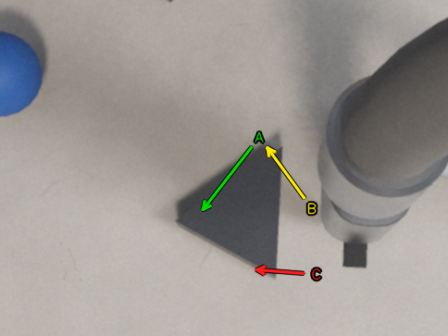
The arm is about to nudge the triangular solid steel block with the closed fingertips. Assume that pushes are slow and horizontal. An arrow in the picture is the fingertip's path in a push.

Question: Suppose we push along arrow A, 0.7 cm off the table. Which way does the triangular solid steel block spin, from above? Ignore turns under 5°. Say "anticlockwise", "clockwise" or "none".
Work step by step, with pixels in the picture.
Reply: The push goes from (251, 147) to (203, 209).
In the picture, it goes mostly down.
The center of mass is at (244, 216).
The push's line passes left of the center of mass.
Pushing down, left of the center of mass, turns it counterclockwise.
Answer: anticlockwise
